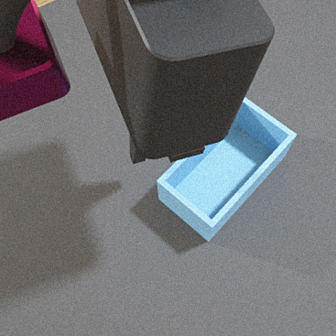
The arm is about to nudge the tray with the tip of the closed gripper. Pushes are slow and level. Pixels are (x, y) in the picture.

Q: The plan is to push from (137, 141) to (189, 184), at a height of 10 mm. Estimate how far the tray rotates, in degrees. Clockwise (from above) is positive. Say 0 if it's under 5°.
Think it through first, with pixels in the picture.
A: In the picture, it goes mostly right.
The center of mass is at (225, 170).
The push's line passes below the center of mass.
Pushing right, below the center of mass, turns it counterclockwise.
Answer: -20
